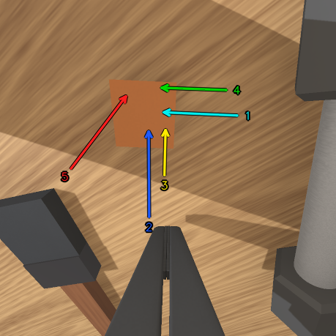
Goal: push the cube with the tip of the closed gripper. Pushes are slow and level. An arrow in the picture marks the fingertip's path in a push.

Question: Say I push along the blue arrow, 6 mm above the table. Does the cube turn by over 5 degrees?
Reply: No.
